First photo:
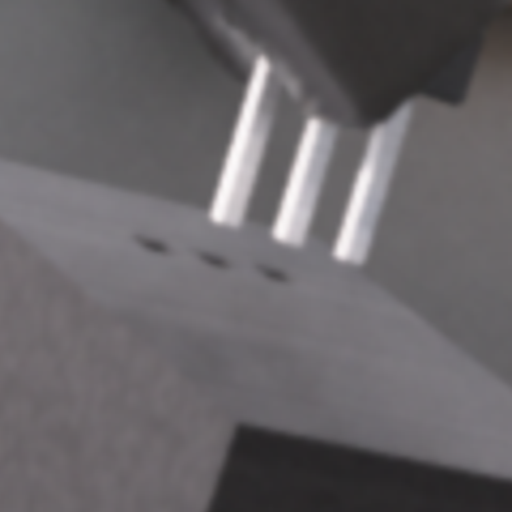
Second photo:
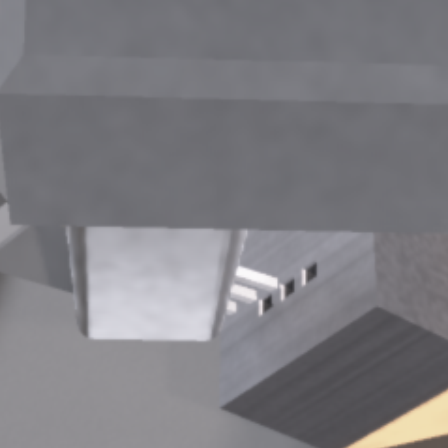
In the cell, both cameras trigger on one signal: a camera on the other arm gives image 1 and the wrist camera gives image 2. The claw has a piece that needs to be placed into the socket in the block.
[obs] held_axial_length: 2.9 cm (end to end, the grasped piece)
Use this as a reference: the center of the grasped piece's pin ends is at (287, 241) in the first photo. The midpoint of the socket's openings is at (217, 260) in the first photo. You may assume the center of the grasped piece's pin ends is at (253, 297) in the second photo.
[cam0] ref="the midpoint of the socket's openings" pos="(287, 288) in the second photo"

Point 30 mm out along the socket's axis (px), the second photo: (39, 172)
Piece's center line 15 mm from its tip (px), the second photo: (131, 259)
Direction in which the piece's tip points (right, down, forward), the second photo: [0.82, 0.22, 0.53]
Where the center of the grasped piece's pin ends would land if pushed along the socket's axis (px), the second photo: (265, 303)
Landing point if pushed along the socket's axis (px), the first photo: (276, 274)
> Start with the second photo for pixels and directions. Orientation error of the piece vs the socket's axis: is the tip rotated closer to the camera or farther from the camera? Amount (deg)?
3 deg farther
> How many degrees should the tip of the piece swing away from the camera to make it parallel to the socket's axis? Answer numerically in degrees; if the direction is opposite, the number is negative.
-3
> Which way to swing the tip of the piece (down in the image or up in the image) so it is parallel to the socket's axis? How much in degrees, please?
6 deg down
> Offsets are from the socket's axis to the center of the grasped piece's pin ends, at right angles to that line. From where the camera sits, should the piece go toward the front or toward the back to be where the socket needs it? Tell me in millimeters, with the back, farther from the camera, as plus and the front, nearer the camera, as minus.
-2.6 mm
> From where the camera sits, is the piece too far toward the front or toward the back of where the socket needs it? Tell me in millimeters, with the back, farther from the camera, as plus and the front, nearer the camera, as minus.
+2.6 mm
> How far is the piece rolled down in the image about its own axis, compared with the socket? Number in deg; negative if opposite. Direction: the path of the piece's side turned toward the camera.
7
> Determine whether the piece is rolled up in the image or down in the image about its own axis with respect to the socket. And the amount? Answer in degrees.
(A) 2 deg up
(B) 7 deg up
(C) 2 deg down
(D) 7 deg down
D
